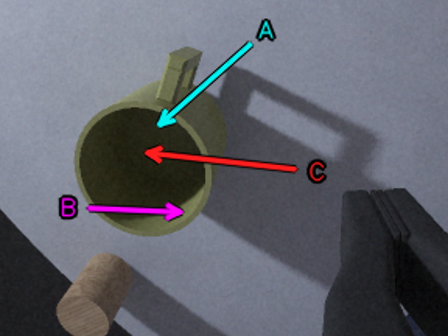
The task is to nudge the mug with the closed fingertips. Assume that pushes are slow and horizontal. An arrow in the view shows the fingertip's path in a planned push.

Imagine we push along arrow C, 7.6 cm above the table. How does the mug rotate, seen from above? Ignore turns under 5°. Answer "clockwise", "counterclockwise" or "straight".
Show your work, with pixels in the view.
The push goes from (294, 169) to (147, 152).
In the view, it goes mostly left.
The center of mass is at (163, 139). Projected to the push's height, it's at (149, 154).
The push's line passes through the center of mass.
Pushing left, through the center of mass, slides it with almost no turn.
Answer: straight
